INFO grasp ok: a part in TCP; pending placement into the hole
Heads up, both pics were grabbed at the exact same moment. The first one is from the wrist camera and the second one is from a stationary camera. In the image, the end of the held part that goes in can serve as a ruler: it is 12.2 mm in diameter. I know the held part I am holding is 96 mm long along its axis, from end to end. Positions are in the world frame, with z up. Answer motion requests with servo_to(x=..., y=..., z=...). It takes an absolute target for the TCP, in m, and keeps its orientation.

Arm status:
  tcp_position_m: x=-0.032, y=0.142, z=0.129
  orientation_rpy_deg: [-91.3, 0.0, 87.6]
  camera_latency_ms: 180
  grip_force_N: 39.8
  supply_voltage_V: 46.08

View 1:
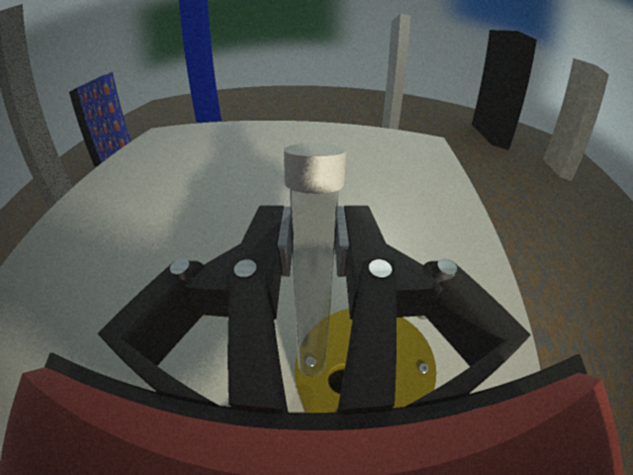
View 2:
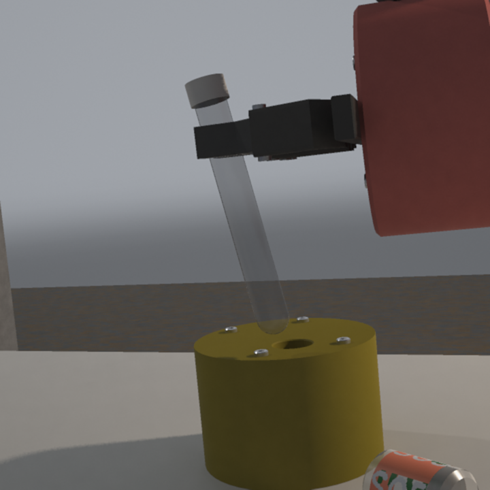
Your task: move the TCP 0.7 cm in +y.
servo_to(x=-0.032, y=0.149, z=0.129)
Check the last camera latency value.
180 ms
